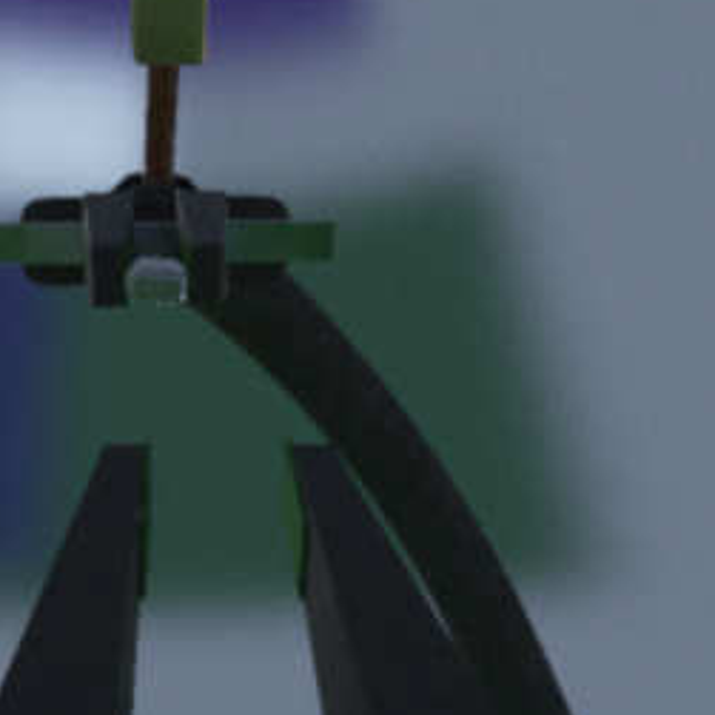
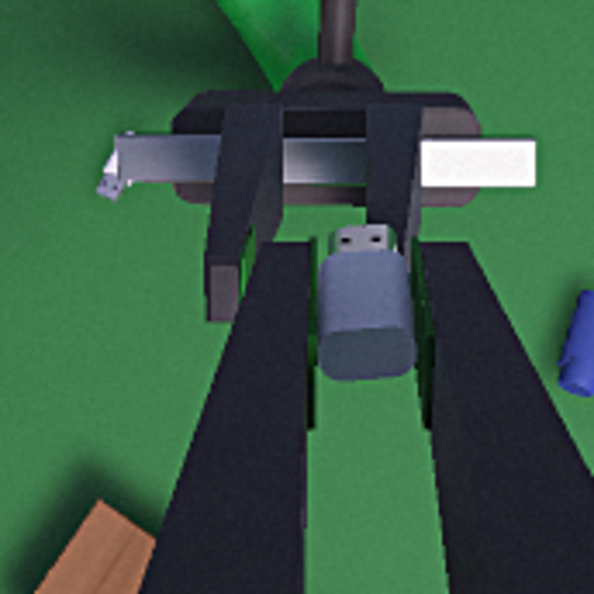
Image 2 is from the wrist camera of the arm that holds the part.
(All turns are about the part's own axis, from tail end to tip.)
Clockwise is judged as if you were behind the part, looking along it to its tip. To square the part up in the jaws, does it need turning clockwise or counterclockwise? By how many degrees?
6 degrees clockwise
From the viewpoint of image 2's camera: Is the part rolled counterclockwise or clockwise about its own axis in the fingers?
Counterclockwise
